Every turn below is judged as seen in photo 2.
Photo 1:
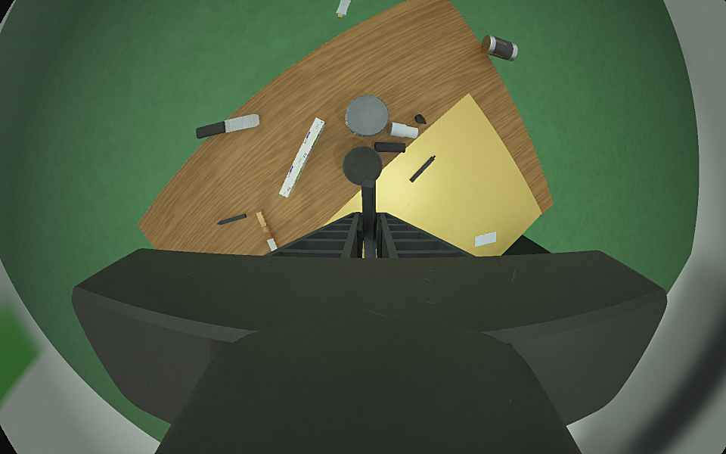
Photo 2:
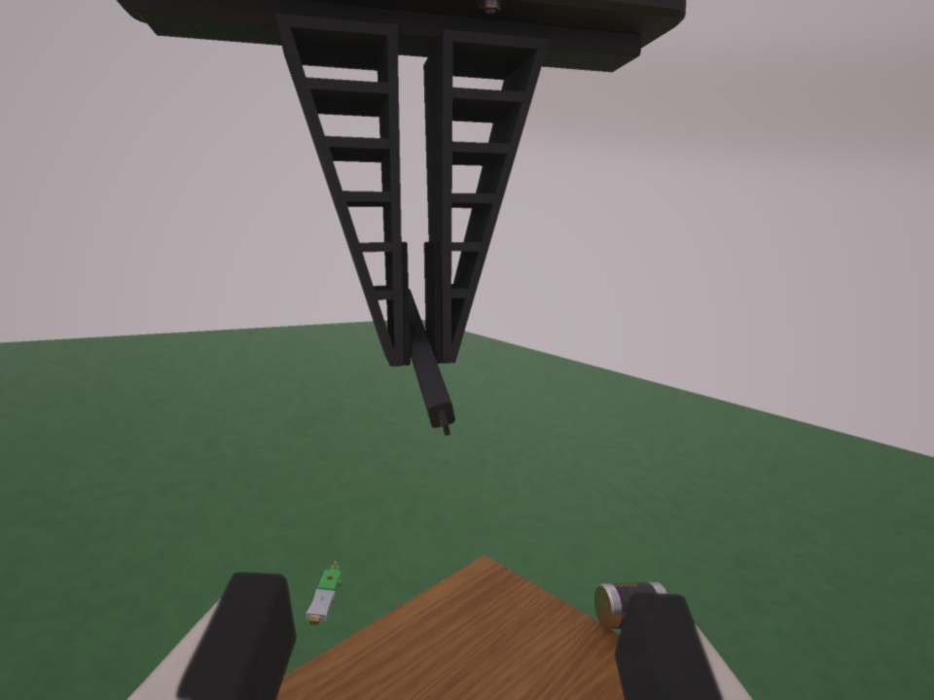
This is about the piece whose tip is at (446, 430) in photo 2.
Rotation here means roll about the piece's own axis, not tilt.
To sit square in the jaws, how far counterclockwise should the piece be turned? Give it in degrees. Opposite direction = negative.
-12.7
